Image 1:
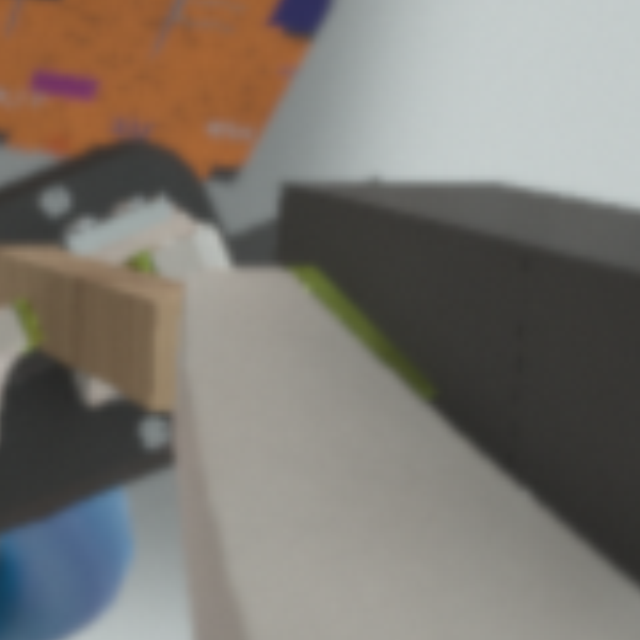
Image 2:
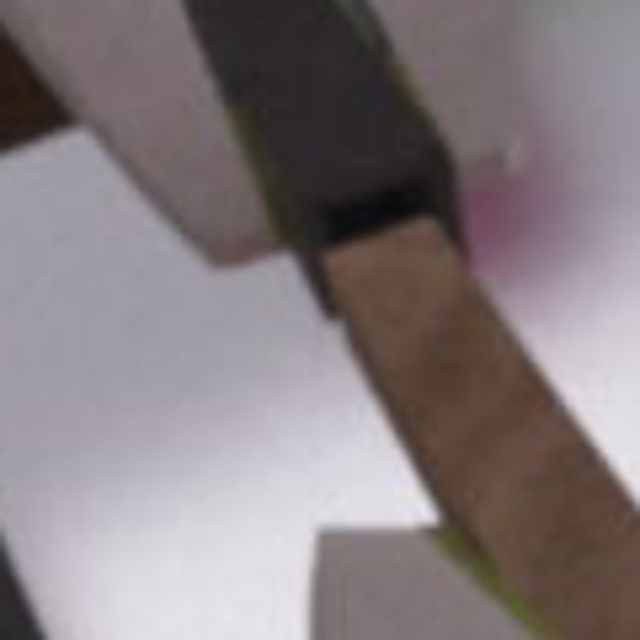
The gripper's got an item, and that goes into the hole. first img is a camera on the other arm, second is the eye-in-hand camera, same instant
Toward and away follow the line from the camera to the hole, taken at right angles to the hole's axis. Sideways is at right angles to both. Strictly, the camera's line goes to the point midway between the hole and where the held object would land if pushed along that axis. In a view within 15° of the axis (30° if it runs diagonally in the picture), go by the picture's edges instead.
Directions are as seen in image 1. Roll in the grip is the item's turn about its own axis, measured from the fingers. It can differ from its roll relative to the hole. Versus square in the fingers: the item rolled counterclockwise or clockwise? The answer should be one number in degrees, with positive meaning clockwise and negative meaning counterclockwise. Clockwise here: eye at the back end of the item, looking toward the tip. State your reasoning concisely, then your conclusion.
Across its tip, its midline runs from (207, 411) to (211, 302)
Square in the fingers, that would run from (228, 407) to (189, 306)
So it's rolled about 23° counterclockwise
Final answer: -23
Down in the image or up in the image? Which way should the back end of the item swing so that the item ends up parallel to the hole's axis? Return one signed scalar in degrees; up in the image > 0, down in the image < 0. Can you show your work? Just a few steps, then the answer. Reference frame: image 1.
Tip at (209, 357)
50 mm back along its center line: (76, 305)
If it were straight, that would be at (79, 275)
The difference has a component of 28.1 px down in the image
At about 8.84 px/mm, that's 28.1 / 8.84 = 3.2 mm
Its back end leans asin(3.2 / 50) = 4° that way, so its tip points up in the image
Final answer: 4
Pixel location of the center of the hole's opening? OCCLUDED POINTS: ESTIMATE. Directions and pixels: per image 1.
(379, 286)
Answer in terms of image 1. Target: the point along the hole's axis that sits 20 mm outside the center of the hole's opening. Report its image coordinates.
(283, 251)
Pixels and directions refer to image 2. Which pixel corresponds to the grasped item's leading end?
(387, 283)
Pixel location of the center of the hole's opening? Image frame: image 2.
(384, 237)
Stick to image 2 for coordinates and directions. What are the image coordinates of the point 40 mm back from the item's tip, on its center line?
(542, 532)
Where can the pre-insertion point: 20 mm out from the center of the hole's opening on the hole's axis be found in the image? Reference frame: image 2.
(445, 335)
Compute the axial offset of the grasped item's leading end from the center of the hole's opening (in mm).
24.0 mm
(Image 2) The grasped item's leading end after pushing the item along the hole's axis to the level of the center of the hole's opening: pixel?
(320, 168)
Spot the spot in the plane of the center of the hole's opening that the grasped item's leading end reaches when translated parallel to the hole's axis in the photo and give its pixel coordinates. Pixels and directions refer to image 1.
(309, 420)
